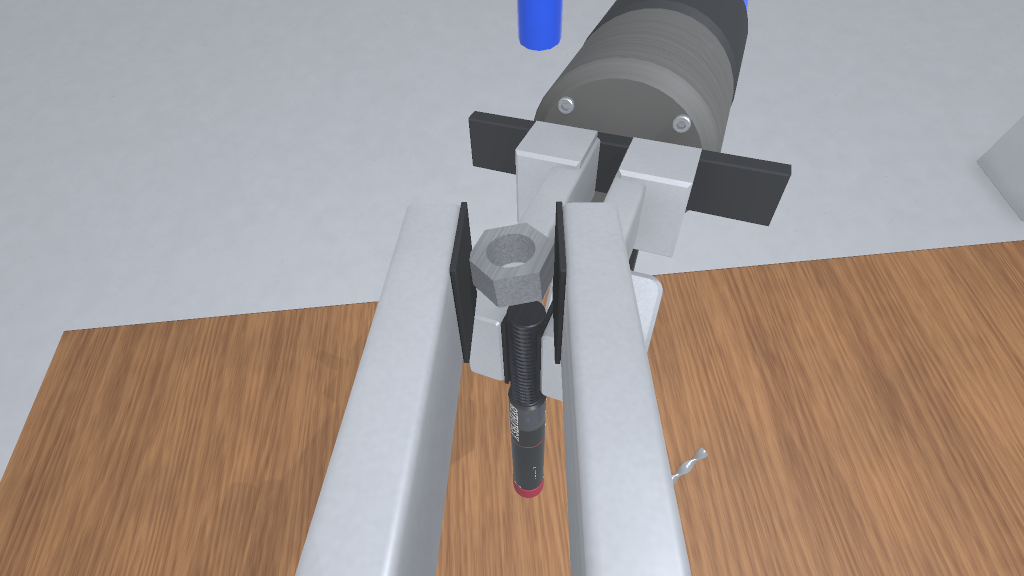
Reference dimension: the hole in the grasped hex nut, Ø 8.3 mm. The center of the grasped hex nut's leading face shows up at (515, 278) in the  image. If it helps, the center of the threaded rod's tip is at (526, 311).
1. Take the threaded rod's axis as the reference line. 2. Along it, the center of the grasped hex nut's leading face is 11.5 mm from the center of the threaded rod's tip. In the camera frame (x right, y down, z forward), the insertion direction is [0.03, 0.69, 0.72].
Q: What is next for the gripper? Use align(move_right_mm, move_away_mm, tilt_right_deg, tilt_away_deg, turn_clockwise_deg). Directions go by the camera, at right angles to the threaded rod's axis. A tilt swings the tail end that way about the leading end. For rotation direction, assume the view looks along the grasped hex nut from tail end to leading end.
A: align(1.9, 2.3, 5, 0, 0)
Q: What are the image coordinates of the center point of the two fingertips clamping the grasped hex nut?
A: (513, 251)
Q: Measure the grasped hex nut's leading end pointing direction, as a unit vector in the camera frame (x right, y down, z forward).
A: [0.12, 0.69, 0.72]
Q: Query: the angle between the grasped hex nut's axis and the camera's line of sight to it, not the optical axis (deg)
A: 45°
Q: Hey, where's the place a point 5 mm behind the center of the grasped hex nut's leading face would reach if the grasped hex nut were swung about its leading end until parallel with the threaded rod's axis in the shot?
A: (514, 257)
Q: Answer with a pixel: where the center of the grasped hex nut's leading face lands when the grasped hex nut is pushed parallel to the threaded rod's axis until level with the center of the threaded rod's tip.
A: (516, 320)
